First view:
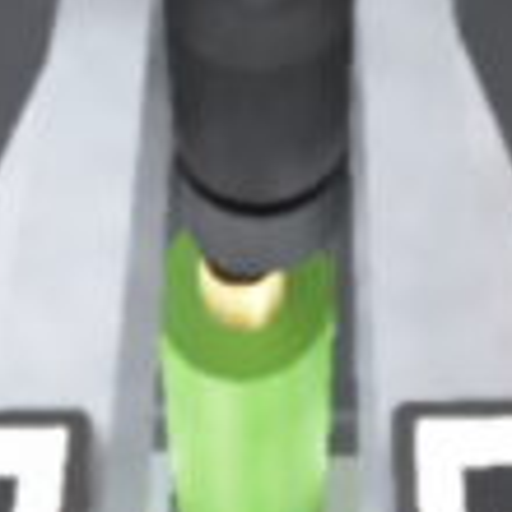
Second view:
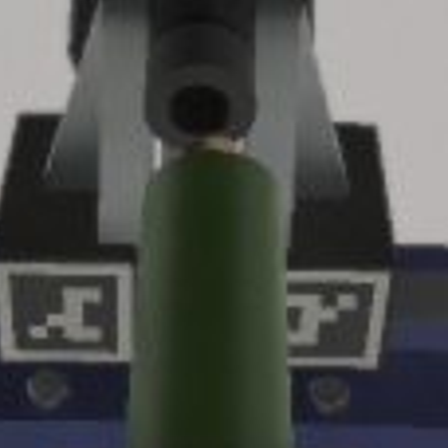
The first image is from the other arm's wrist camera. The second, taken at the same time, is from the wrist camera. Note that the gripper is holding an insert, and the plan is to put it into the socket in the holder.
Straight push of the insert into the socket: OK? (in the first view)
No. Shift the insert 1.4 mm right. Then guide it straight in.
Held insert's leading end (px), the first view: (242, 246)
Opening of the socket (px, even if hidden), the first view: (262, 191)
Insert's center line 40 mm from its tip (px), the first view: (250, 493)
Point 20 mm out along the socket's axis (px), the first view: (265, 337)
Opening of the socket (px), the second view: (199, 110)
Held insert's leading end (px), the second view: (213, 159)
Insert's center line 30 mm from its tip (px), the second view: (209, 424)
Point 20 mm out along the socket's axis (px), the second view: (195, 259)
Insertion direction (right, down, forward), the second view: [-0.03, -0.64, 0.77]
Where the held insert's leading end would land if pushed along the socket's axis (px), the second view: (214, 110)
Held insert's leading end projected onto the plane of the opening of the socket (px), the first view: (241, 189)
